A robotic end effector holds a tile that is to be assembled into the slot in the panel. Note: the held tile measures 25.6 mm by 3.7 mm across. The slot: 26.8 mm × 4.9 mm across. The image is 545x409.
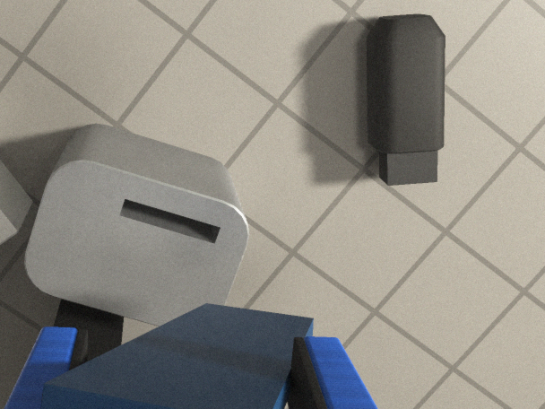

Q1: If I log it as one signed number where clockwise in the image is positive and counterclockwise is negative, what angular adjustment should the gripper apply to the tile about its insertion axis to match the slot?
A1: 15°
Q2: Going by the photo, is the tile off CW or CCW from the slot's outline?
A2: It's off 15° CCW.
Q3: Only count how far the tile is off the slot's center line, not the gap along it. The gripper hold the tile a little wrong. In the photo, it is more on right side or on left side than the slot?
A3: Right side
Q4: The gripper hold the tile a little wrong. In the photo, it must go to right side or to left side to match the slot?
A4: Left side
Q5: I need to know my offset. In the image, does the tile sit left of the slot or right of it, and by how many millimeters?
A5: Right of it, 17 mm
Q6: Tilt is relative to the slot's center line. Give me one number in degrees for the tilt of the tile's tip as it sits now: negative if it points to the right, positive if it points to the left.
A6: -13°
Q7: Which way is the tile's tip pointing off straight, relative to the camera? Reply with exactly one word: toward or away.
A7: away
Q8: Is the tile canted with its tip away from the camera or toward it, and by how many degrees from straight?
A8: Tip away from the camera, 27°
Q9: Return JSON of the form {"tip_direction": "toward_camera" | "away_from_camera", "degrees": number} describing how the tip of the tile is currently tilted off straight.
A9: {"tip_direction": "away_from_camera", "degrees": 27}
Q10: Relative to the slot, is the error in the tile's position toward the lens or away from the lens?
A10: Away from the lens
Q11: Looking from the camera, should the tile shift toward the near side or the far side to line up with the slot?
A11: Near side
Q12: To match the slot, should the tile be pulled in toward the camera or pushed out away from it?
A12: Pulled in
